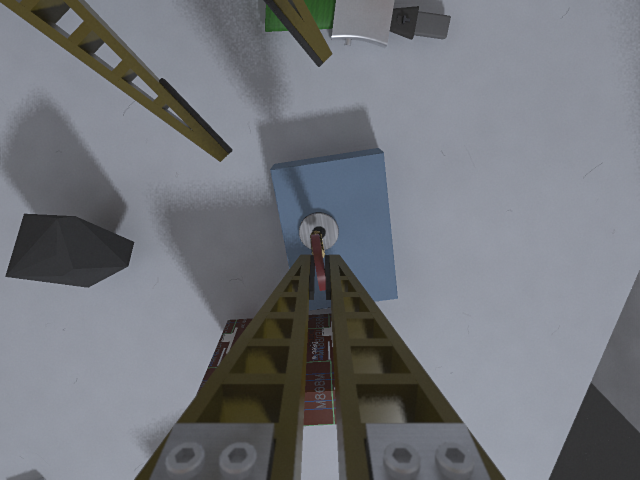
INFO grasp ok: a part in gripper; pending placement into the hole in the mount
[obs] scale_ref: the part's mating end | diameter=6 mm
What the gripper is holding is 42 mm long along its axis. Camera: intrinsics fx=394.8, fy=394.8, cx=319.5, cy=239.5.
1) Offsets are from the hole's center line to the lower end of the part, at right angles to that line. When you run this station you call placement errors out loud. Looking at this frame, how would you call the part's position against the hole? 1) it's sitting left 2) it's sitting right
1
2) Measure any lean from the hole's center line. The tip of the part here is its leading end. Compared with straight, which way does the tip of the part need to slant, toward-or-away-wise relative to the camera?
Away from the camera
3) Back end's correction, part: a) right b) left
b
